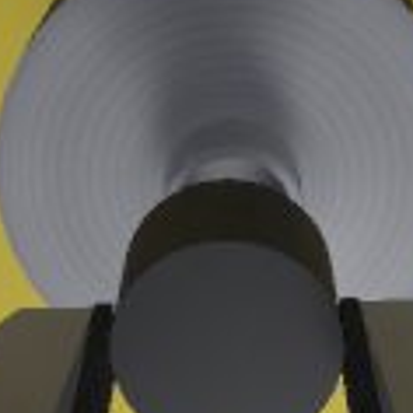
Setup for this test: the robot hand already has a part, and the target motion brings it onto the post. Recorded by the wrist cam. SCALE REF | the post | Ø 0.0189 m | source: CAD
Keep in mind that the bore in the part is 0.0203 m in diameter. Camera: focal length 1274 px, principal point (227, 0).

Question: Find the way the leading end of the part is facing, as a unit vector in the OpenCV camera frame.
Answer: [0.01, -0.23, 0.97]

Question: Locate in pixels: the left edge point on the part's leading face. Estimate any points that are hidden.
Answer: (124, 275)

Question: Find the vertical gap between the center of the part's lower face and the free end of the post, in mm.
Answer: 18.6 mm

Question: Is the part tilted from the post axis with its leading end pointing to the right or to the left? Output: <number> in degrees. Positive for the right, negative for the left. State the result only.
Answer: 0

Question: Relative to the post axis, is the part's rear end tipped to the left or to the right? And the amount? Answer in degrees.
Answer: 0°

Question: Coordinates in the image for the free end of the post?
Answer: (232, 213)

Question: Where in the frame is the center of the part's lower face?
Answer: (227, 275)

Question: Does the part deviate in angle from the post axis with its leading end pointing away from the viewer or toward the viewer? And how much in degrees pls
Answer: 0°

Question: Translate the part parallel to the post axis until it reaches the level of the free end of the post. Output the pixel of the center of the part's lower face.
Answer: (228, 212)

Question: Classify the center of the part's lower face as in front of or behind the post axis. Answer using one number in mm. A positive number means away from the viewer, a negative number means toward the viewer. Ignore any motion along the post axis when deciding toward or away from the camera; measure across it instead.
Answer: -0.2

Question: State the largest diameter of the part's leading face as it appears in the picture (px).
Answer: 208 px

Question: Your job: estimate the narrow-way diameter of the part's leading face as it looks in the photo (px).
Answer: 190 px

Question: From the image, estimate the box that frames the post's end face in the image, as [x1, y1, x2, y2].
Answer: [160, 146, 304, 280]

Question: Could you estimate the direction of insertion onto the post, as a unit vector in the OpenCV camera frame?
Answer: [0.00, -0.23, 0.97]

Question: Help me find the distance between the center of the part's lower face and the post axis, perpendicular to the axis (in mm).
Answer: 0.5 mm
